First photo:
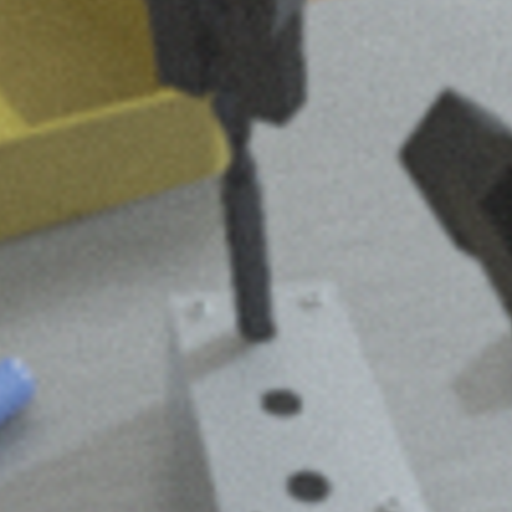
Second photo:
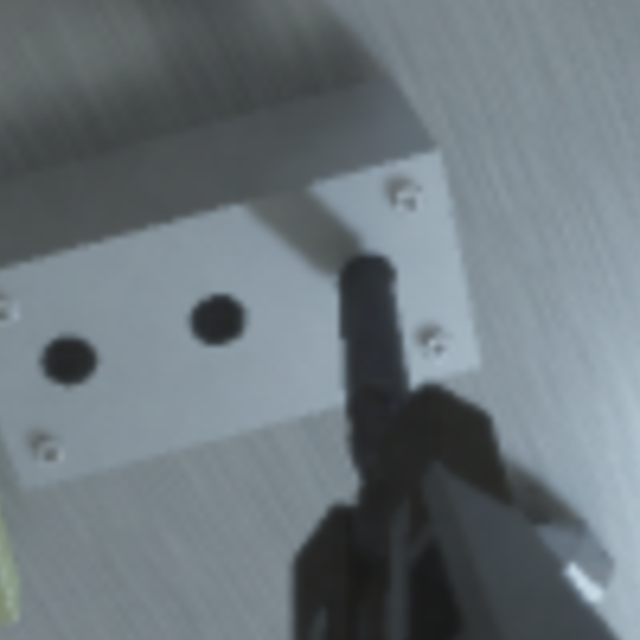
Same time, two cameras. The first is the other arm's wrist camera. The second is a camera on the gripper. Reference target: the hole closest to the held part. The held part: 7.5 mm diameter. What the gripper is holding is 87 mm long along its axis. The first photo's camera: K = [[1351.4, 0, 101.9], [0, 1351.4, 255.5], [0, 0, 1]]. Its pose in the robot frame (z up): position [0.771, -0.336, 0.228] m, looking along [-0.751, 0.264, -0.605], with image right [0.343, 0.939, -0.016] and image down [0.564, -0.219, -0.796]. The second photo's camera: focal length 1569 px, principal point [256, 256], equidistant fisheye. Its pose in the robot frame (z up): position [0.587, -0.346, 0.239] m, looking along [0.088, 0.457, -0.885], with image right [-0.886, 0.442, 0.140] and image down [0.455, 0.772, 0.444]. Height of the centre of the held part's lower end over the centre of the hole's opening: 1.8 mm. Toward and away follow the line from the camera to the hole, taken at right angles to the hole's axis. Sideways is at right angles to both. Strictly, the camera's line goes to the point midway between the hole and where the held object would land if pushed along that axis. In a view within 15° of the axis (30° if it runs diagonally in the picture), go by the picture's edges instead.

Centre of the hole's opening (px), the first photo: [258, 329]
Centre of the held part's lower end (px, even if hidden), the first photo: [255, 324]
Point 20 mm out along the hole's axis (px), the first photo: [264, 246]
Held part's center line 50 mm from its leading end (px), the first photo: [234, 128]
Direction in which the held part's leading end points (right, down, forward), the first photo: [0.15, 0.69, 0.71]
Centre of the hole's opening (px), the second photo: [368, 279]
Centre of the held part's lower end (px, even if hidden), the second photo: [365, 282]
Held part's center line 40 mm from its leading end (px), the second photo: [380, 414]
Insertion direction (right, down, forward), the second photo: [-0.14, -0.44, 0.89]
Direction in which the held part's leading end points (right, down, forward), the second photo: [0.02, -0.34, 0.94]
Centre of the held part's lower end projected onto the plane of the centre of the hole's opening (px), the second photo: [362, 276]
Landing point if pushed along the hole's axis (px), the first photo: [255, 332]
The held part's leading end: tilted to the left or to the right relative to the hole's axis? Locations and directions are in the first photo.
Right
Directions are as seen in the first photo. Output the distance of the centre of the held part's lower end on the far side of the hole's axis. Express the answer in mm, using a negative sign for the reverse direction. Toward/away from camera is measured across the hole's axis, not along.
-1
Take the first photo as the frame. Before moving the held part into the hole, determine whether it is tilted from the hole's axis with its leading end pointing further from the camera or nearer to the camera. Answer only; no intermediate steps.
Further
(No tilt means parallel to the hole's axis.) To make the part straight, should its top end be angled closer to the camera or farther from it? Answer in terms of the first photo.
It should be angled farther from the camera.
